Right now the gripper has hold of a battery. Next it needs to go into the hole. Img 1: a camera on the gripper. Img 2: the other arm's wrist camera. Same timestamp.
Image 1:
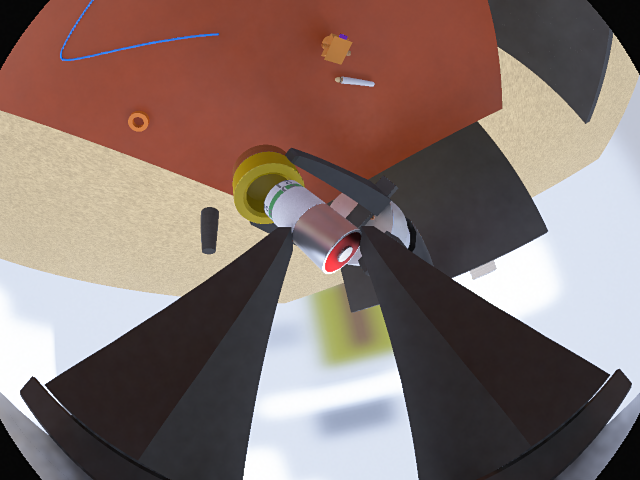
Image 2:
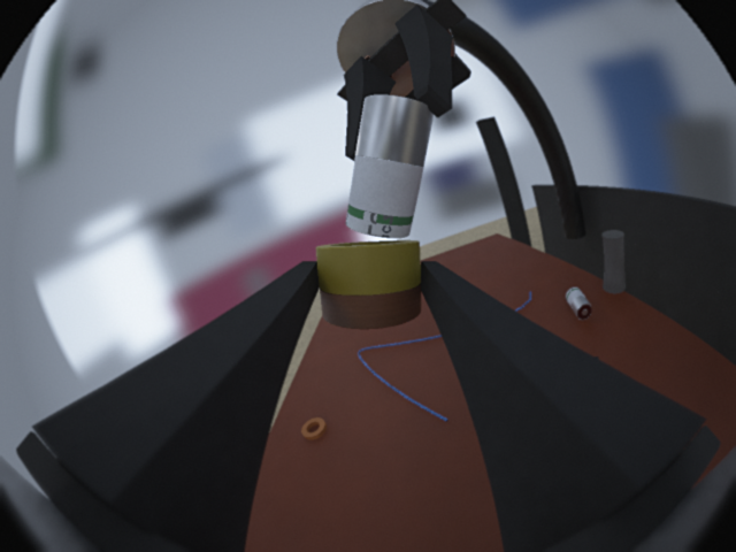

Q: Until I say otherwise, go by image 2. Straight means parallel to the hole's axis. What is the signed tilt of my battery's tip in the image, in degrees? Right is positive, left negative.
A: -12.5°

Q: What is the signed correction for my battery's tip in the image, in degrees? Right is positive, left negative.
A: 12.5°

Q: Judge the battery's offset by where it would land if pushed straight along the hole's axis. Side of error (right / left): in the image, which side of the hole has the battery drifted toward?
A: Right

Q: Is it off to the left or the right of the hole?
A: right

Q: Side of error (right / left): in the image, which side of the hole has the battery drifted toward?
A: Right

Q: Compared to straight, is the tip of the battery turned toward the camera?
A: No

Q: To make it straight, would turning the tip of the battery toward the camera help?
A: Yes

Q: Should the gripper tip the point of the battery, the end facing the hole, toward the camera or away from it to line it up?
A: Toward the camera

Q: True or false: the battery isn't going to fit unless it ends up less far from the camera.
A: False

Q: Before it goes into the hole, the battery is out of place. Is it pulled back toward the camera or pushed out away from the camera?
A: Pulled back

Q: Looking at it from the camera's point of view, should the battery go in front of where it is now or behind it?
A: behind
